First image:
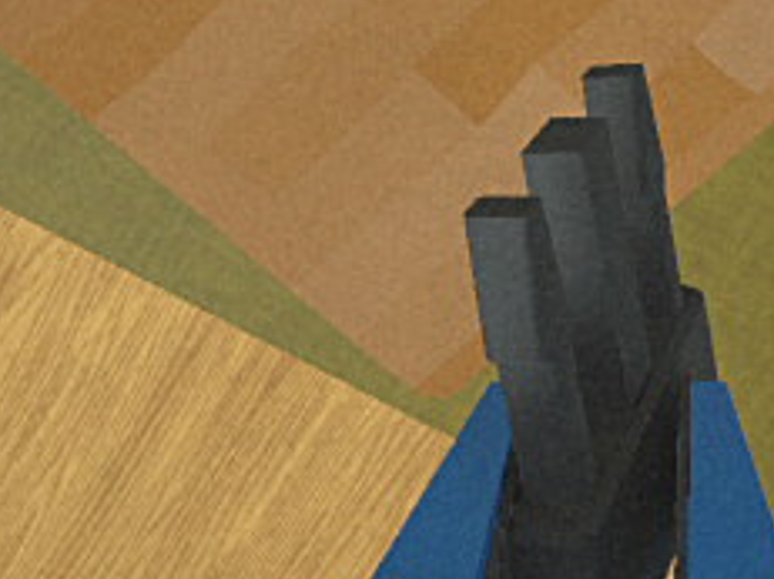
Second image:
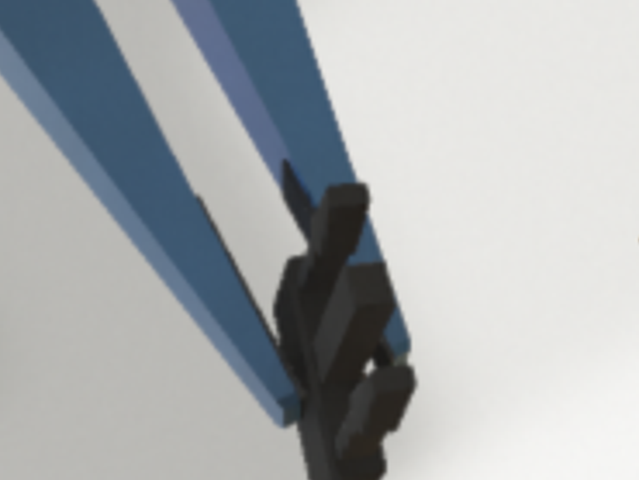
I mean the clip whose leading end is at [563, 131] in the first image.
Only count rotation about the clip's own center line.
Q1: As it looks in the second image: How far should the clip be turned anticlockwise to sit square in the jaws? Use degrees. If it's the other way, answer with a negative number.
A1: 15
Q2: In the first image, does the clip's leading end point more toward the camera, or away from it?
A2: Toward
